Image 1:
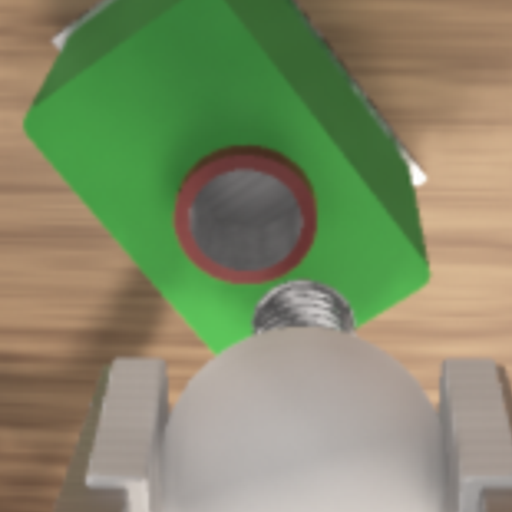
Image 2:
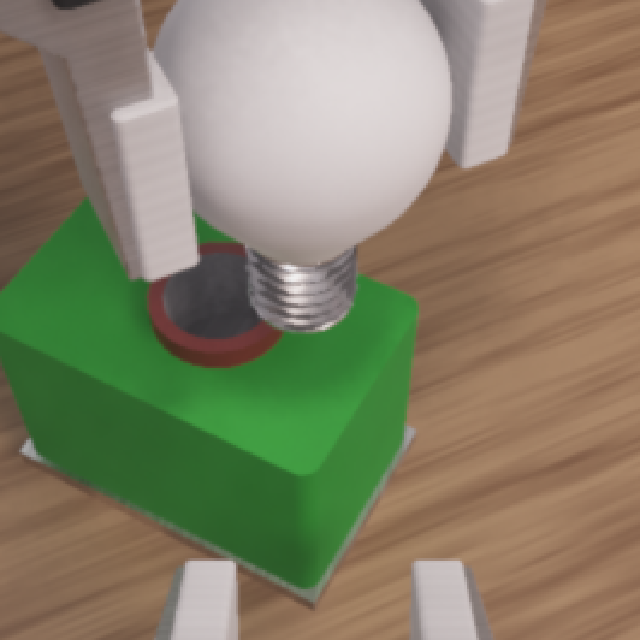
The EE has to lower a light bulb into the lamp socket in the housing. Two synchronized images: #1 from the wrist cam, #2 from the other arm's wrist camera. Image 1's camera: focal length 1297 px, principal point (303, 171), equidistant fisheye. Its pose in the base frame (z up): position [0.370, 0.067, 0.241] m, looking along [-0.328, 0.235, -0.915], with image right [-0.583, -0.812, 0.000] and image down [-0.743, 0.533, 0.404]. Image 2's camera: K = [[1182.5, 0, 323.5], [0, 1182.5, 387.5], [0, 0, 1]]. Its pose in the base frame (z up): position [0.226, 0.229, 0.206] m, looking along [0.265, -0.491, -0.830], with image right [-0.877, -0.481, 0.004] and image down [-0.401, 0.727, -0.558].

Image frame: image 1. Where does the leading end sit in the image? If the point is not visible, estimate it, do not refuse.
(303, 322)
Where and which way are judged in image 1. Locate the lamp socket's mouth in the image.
(245, 221)
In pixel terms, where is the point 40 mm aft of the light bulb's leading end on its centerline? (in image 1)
(303, 472)
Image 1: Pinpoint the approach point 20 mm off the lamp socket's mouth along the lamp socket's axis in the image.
(240, 280)
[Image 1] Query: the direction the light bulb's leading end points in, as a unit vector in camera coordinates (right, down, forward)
[0.00, -0.40, 0.91]
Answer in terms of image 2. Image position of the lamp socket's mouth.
(218, 295)
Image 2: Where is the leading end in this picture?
(302, 293)
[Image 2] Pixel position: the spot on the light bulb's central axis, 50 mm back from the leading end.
(298, 35)
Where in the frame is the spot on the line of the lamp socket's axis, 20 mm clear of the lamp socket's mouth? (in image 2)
(209, 213)
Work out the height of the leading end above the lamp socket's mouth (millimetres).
10.2 mm
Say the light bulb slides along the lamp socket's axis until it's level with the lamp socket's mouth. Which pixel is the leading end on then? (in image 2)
(303, 332)
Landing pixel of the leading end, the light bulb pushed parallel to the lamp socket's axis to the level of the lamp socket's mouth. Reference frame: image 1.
(303, 291)
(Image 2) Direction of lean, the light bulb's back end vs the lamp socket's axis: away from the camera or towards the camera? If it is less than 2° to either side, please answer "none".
none
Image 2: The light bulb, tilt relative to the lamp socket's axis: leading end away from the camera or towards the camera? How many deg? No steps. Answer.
0°
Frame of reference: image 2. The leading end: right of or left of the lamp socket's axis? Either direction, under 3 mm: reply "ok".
Right
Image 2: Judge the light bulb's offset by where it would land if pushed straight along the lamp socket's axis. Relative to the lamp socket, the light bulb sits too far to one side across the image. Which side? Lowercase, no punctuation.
right
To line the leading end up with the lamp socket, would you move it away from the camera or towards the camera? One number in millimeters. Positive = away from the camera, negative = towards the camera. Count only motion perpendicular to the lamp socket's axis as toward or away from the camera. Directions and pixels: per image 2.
+8.8
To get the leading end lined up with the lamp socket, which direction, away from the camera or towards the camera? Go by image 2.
Away
